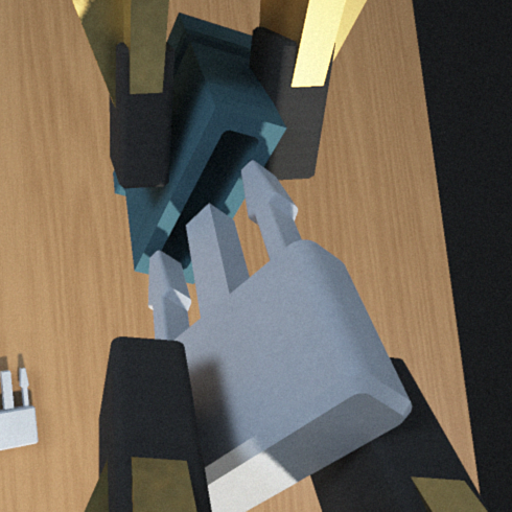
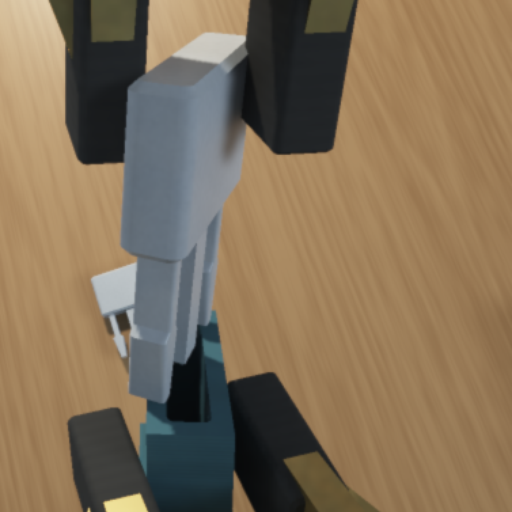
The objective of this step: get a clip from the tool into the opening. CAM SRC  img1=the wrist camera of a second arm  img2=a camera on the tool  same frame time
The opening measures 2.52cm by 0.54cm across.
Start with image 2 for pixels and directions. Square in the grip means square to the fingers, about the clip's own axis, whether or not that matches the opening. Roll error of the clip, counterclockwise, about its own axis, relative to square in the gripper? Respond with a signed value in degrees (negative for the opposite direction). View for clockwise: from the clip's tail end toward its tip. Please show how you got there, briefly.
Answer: Across its tip, its midline runs from (155, 348) to (189, 357)
Square in the fingers, that would run from (154, 353) to (189, 352)
So it's rolled about 31° clockwise
So: -31
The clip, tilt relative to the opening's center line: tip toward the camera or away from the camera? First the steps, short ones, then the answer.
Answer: If it were straight, the clip would be seen about 58° from end-on
It's seen about 56° from end-on
Its tail end leans 58 - 56 = 2° toward the camera, so its tip points away from the camera
So: Away
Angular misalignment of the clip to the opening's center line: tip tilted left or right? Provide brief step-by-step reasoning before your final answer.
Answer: Tip at (172, 353)
30 mm back along its center line: (191, 146)
If it were straight, that would be at (172, 143)
The difference has a component of 19.0 px right
At about 8.33 px/mm, that's 19.0 / 8.33 = 2.3 mm
Its tail end leans asin(2.3 / 30) = 4° that way, so its tip points left
So: Left
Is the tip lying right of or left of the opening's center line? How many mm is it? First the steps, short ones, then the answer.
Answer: Tip at (172, 353), opening at (185, 364)
Gap along the axis ≈ 0.6 mm
Pushed straight in, it lands at (172, 356)
Its miss has a component of 12.9 px left
Scale that way ≈ 7.44 px/mm
Offset = 12.9 / 7.44 = 1.7 mm
So: 1.7 mm left
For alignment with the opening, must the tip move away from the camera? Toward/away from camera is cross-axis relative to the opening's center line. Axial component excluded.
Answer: No
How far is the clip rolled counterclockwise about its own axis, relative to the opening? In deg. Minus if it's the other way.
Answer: -19
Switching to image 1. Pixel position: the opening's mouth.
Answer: (203, 206)
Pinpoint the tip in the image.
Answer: (209, 220)
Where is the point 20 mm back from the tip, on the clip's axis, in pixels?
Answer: (229, 316)
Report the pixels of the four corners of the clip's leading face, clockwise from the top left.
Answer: (148, 259), (252, 159), (277, 178), (172, 274)
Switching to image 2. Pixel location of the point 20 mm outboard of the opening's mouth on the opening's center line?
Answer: (186, 228)
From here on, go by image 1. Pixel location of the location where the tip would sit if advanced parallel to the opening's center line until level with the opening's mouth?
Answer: (208, 218)
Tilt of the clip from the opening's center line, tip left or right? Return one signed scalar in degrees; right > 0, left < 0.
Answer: 2
